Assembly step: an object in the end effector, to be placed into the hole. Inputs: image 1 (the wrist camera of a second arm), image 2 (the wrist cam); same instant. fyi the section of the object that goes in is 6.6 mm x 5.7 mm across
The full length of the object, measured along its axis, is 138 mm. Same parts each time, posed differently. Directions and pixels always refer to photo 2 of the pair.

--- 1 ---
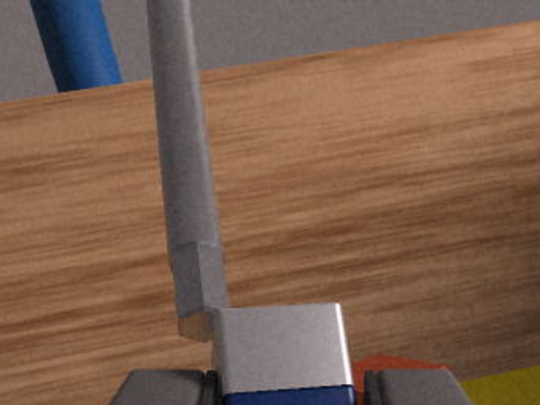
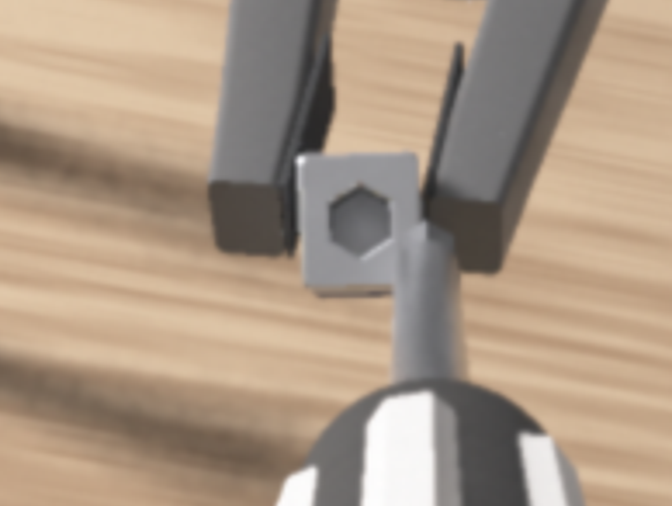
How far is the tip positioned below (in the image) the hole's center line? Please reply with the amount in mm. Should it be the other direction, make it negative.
+3.3
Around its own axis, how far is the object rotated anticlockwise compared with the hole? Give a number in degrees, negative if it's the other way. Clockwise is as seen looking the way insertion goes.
0
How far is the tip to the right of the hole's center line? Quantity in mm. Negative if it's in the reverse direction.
+7.0
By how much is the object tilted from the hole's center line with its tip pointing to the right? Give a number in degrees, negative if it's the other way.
0
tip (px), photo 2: (426, 251)
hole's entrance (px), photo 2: (360, 220)
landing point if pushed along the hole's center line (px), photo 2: (426, 253)
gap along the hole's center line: 2.7 mm

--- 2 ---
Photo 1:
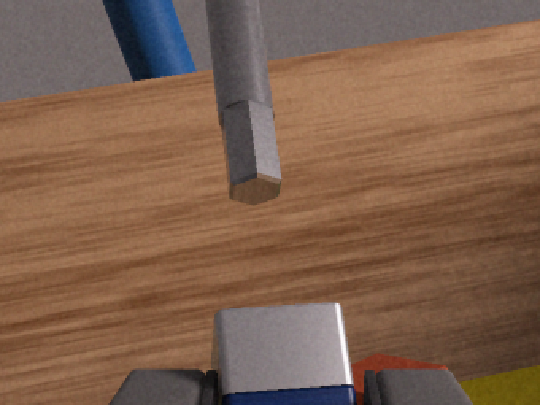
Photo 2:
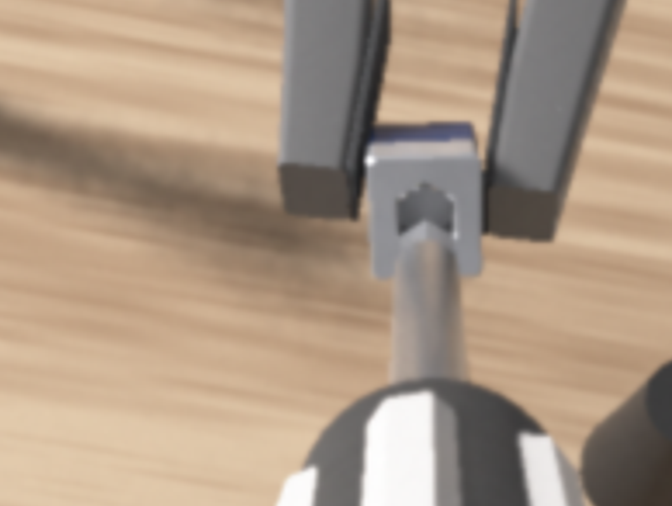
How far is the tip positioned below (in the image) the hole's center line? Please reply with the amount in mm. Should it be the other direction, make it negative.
0.0
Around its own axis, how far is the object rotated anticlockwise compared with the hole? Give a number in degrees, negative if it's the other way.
0
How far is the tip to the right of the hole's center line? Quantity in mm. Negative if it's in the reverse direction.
0.0
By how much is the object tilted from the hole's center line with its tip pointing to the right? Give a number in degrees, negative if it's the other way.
0
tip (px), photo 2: (426, 251)
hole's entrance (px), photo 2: (425, 218)
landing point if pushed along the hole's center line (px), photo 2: (425, 218)
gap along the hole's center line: 17.3 mm

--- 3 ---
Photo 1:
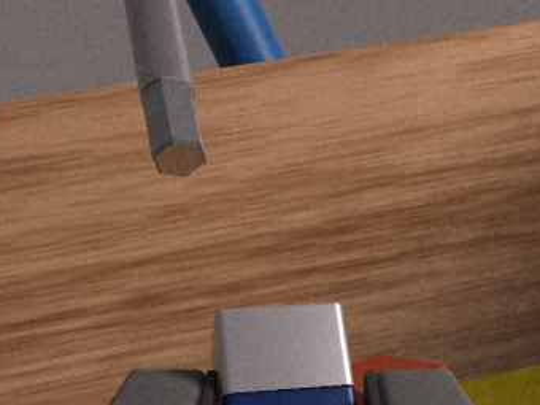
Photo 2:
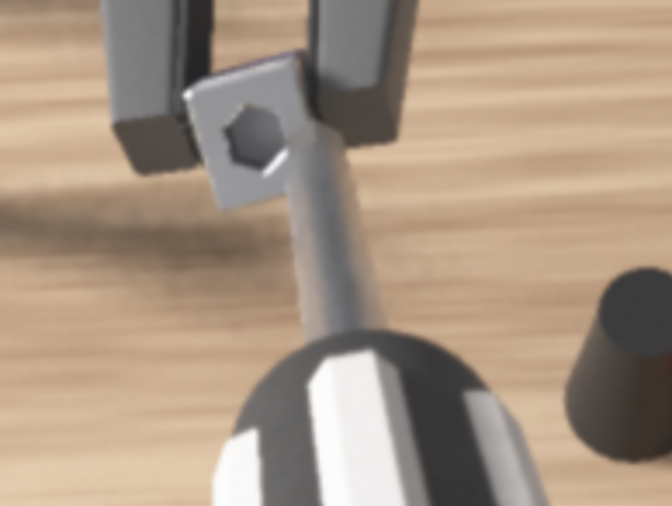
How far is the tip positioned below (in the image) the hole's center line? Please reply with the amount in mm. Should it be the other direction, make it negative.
-1.3
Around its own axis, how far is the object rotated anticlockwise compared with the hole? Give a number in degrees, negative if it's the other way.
-13
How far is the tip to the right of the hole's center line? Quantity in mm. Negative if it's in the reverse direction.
+8.0
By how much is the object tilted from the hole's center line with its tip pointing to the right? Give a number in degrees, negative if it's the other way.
-6
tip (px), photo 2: (314, 150)
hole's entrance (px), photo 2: (255, 139)
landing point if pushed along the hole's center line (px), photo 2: (325, 127)
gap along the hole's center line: 22.3 mm

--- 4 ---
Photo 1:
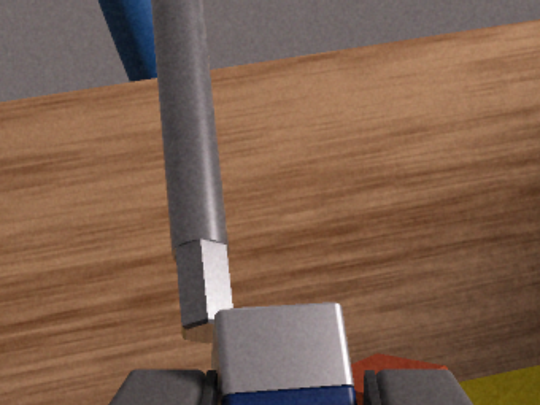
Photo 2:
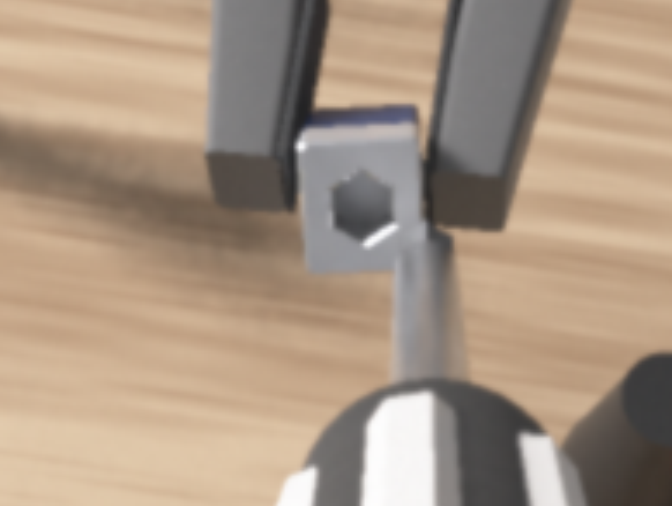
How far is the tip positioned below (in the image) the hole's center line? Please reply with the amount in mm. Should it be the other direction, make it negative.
+4.0
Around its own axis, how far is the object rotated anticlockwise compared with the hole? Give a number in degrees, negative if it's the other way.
-1
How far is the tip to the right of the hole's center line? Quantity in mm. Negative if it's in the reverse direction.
+6.7
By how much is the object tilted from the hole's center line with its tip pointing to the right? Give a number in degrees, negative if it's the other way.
0
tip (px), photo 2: (426, 251)
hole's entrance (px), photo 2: (362, 208)
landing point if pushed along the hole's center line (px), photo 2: (426, 247)
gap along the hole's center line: 2.2 mm

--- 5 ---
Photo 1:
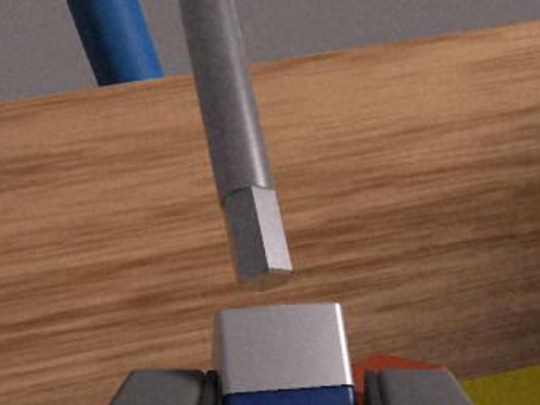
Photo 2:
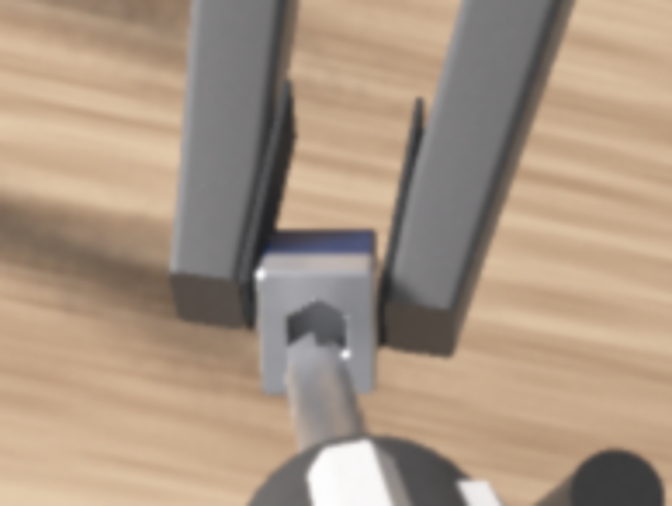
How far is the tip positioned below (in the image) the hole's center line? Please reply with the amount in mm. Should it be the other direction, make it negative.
+1.3
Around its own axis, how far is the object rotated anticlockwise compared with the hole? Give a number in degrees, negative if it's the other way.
+1
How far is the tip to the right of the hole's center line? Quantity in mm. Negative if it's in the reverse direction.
-0.1
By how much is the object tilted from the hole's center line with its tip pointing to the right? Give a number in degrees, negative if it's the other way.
-5
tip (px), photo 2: (313, 361)
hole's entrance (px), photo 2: (317, 335)
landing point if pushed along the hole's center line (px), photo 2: (316, 346)
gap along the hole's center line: 6.5 mm
